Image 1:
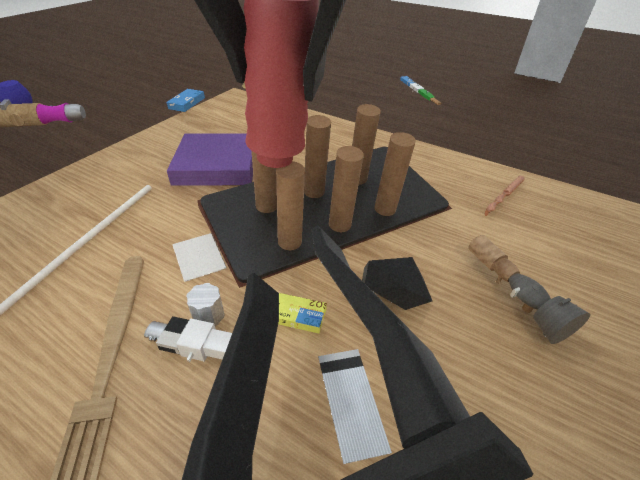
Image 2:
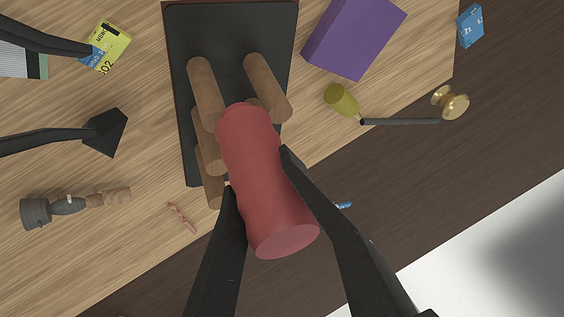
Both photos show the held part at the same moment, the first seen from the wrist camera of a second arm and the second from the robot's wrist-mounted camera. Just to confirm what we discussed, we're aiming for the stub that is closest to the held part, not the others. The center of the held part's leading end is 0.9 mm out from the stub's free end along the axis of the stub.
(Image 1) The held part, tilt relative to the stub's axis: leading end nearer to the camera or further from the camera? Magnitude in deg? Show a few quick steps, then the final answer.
Leading end at (274, 157)
50 mm back along its center line: (279, 70)
If it were straight, that would be at (272, 71)
The difference has a component of 2.1 px further from the camera
At about 0.9 px/mm, that's 2.1 / 0.9 = 2.3 mm
Its back end leans asin(2.3 / 50) = 3° that way, so its leading end points nearer to the camera
Final answer: Nearer, 3 degrees

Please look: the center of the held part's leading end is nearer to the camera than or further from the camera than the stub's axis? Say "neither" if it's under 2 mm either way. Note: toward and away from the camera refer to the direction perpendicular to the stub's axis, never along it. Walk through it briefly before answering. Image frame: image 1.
Image 1: leading end at (274, 157), stub at (290, 169)
Image 2: leading end at (238, 115), stub at (216, 122)
Let g be the gap along the axis, d the offset away from image 1's camera, and s the offset to the right in image 1
s ≈ -8.9 mm
In image 1 it looks 6.5 mm out along the axis: 0.8 g + 0.6 d + 0.02 s = 6.5
In image 2 it looks 13.3 mm across the axis (right is positive): 0.8 d - 0.6 s = 13.3
Solving: g = 0.9 mm, d = 10.0 mm
Final answer: Further

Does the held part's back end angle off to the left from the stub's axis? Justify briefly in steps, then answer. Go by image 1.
Leading end at (274, 157)
50 mm back along its center line: (279, 70)
If it were straight, that would be at (272, 71)
The difference has a component of 6.4 px to the right
At about 2.07 px/mm, that's 6.4 / 2.07 = 3.1 mm
Its back end leans asin(3.1 / 50) = 4° that way, so its leading end points to the left
Final answer: No
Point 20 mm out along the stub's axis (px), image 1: (290, 139)
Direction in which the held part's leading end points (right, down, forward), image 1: [-0.11, 0.71, 0.70]
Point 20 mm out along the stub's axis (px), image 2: (224, 146)
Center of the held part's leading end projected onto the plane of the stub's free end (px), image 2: (238, 114)
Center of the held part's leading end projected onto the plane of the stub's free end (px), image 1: (274, 159)

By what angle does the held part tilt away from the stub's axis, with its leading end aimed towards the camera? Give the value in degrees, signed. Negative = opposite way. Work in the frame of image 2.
+4

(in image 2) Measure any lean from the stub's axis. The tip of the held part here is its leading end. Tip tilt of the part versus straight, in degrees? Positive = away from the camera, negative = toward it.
-4°
